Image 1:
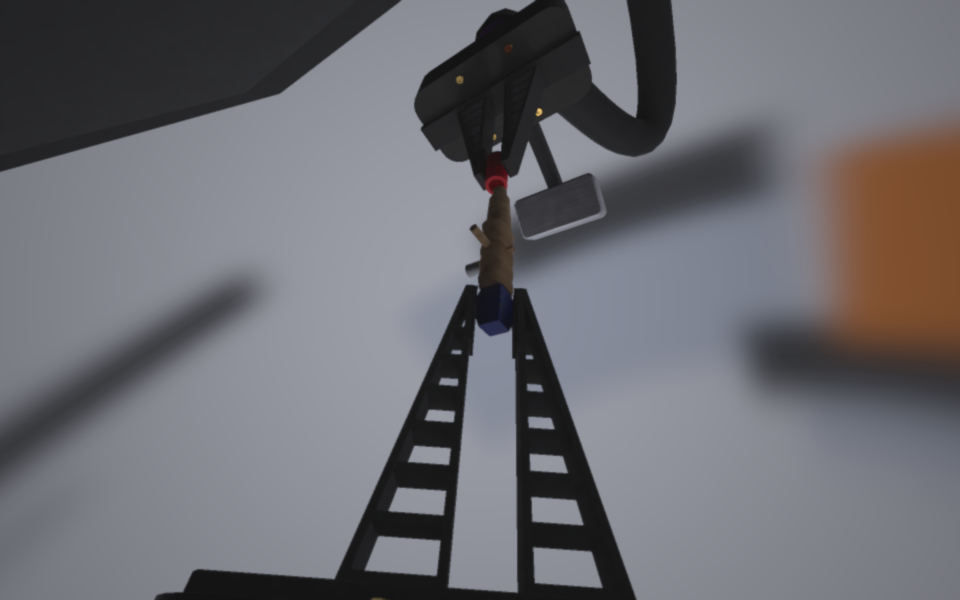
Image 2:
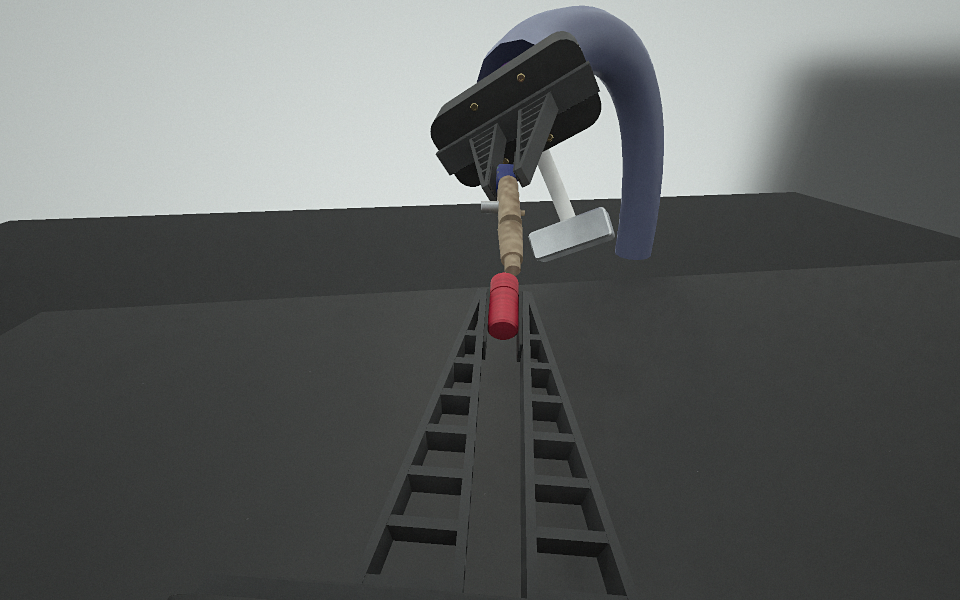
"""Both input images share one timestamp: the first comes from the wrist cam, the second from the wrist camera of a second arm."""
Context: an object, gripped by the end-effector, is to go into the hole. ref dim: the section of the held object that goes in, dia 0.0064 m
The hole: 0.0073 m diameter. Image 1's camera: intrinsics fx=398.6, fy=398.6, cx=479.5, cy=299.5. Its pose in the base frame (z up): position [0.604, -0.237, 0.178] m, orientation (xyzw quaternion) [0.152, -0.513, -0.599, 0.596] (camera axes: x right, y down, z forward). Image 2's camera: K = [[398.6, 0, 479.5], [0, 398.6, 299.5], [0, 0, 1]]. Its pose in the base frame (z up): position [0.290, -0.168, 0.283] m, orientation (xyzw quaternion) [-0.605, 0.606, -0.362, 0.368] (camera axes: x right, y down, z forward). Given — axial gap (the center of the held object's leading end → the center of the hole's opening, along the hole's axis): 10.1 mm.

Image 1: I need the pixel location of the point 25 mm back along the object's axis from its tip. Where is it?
(498, 232)

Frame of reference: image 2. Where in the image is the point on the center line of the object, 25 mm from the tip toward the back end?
(510, 229)

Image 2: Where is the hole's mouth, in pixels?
(504, 283)

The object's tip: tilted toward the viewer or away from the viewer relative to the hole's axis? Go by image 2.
Away

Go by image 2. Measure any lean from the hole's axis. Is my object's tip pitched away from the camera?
Yes.

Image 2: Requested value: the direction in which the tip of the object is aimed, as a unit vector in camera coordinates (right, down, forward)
[-0.01, 0.77, -0.64]

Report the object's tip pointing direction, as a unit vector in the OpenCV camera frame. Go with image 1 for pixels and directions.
[0.06, -0.82, 0.58]

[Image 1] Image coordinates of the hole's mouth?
(496, 185)

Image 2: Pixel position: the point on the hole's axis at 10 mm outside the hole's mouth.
(505, 266)

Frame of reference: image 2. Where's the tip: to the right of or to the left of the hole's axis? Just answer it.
Right

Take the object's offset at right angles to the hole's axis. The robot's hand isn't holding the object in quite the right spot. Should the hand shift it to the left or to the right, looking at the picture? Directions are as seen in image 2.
It should shift it to the left.

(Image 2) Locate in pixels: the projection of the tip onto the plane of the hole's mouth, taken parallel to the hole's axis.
(512, 287)

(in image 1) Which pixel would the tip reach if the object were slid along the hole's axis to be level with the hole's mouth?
(500, 179)

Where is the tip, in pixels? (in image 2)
(512, 270)

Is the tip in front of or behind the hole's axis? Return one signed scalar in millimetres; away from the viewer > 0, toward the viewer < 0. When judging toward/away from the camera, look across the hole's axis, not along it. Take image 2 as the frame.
2.3

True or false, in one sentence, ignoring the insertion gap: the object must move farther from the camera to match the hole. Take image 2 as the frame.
False, it must not move farther from the camera.

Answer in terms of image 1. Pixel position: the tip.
(499, 191)

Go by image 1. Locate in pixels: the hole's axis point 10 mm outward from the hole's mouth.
(495, 198)

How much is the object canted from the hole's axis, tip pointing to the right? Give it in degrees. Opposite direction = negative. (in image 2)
3

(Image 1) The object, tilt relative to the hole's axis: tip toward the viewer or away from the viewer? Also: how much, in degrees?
Toward, 7°

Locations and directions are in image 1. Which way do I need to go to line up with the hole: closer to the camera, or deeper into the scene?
Deeper into the scene.

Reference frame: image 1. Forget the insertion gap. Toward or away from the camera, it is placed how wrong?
Too much toward the camera

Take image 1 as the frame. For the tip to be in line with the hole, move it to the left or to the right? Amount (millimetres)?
Left, 1.7 mm

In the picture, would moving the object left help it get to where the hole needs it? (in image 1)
Yes
